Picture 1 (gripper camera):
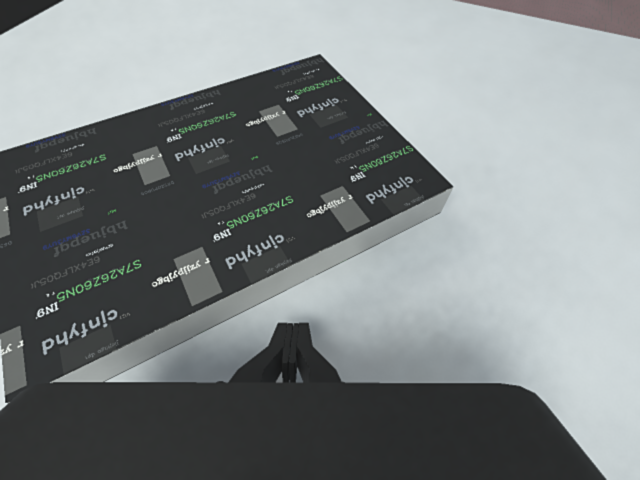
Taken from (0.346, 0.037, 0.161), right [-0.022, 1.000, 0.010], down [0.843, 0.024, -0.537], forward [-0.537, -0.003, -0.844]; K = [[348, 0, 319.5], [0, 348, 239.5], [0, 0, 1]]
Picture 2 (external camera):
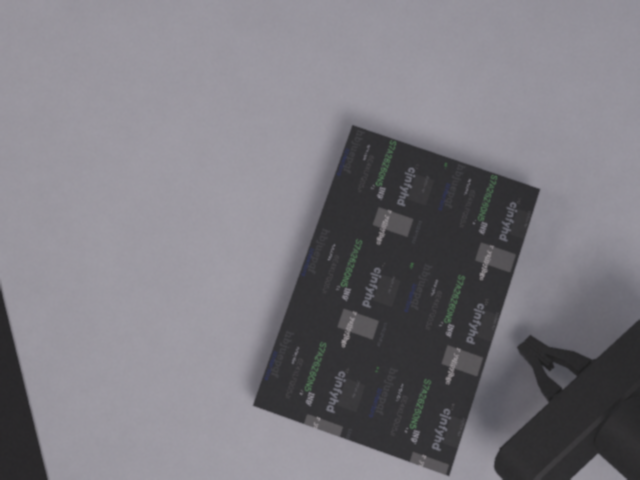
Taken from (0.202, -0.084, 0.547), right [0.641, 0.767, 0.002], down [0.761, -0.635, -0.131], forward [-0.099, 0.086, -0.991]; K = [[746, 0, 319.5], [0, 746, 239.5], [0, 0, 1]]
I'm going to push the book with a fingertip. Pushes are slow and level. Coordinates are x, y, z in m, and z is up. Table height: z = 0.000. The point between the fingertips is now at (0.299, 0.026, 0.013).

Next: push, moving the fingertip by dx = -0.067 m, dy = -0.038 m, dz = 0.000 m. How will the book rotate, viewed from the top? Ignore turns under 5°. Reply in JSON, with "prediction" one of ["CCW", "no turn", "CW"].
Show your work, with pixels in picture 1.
The push goes from (293, 332) to (230, 208).
In picture 1, it goes mostly up.
The center of mass is at (219, 185).
The push's line passes through the center of mass.
Pushing up, through the center of mass, slides it with almost no turn.
Answer: {"prediction": "no turn"}
